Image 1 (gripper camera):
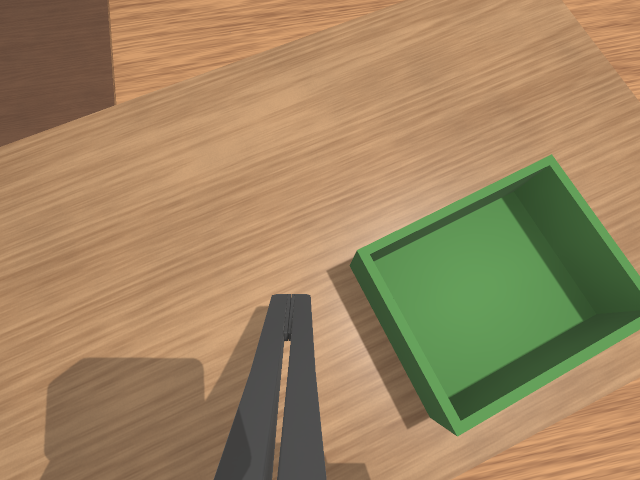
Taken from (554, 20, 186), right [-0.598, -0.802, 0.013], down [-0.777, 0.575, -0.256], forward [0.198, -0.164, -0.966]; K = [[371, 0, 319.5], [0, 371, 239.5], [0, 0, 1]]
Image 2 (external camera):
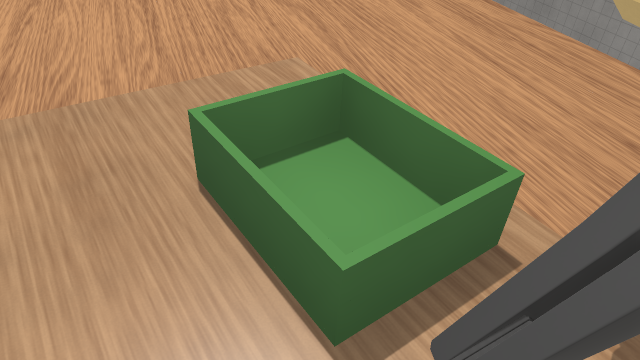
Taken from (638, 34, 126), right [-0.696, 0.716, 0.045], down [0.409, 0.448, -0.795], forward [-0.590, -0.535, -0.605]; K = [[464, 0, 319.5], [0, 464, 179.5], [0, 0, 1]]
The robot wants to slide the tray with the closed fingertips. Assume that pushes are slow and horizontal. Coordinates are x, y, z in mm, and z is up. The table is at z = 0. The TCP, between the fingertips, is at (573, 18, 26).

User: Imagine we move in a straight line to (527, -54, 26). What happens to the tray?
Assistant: It slides along with almost no turn.
